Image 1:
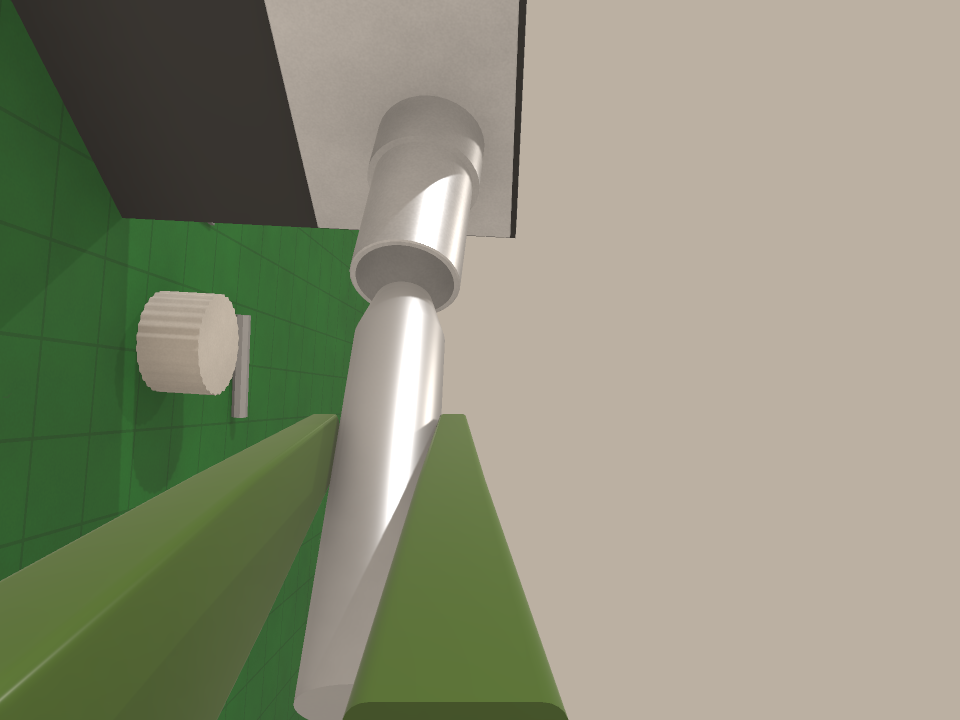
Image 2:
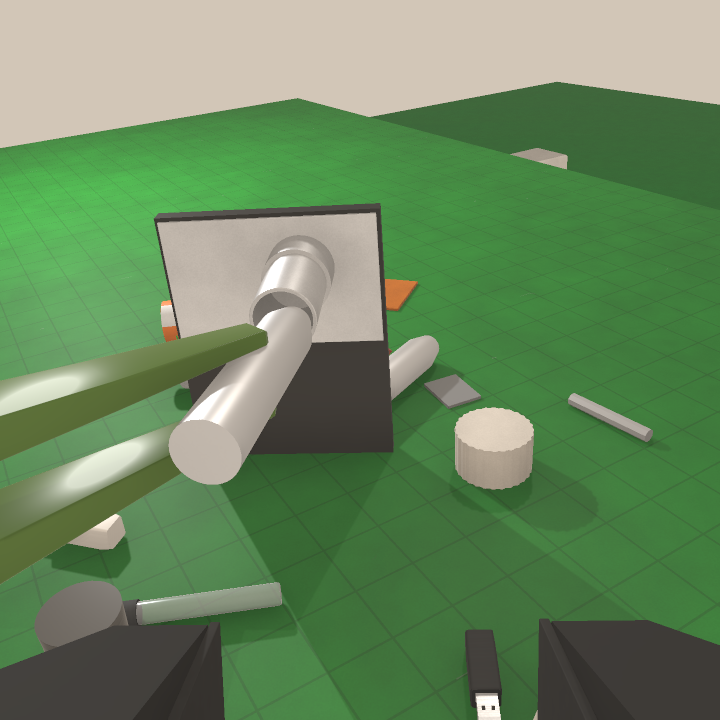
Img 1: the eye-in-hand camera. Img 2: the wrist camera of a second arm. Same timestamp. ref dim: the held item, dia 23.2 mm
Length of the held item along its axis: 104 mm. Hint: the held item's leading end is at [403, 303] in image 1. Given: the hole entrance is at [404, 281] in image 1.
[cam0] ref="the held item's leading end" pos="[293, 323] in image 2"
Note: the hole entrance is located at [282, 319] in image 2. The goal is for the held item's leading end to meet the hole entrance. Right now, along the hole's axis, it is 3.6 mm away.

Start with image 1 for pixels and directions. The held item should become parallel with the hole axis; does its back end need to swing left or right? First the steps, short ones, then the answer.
Tip at [403, 303]
50 mm back along its center line: [387, 454]
If it were straight, that would be at [373, 467]
The difference has a component of 12.0 px right
At about 4.44 px/mm, that's 12.0 / 4.44 = 2.7 mm
Its back end leans asin(2.7 / 50) = 3° that way, so its tip points left
Answer: Left

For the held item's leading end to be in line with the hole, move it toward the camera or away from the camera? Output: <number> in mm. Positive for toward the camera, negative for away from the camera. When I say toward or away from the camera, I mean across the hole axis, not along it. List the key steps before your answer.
Image 1: tip at [403, 303], hole at [404, 281]
Image 2: tip at [293, 323], hole at [282, 319]
Let g be the gap along the axis, d the offset away from image 1's camera, and s the offset to the right in image 1
s ≈ 0.8 mm
In image 1 it looks 6.0 mm out along the axis: 0.74 g + 0.67 d = 6.0
In image 2 it looks 4.7 mm across the axis (right is positive): 0.98 d - 0.21 s = 4.7
Solving: g = 3.6 mm, d = 5.0 mm
Answer: +5.0

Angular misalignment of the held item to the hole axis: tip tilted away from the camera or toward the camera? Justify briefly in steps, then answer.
Tip at [403, 303]
50 mm back along its center line: [387, 454]
If it were straight, that would be at [373, 467]
The difference has a component of 12.9 px toward the camera
At about 2.13 px/mm, that's 12.9 / 2.13 = 6.1 mm
Its back end leans asin(6.1 / 50) = 7° that way, so its tip points away from the camera
Answer: Away
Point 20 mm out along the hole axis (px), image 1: [393, 339]
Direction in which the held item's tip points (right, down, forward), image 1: [0.00, -0.73, 0.69]
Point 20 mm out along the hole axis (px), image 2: [275, 341]
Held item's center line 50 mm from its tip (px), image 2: [258, 374]
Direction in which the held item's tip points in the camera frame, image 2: [0.18, -0.42, 0.89]
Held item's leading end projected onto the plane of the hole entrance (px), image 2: [294, 319]
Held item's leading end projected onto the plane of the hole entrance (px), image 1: [405, 293]

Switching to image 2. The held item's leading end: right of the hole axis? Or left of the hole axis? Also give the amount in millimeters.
Right, 4.8 mm

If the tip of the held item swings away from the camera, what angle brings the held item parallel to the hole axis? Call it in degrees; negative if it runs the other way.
-2

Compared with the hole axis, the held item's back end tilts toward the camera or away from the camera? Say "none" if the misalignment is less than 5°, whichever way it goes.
none

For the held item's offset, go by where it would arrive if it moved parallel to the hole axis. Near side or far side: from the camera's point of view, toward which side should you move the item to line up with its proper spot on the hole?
Far side

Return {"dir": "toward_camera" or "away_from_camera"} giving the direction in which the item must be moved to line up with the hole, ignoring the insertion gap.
{"dir": "away_from_camera"}
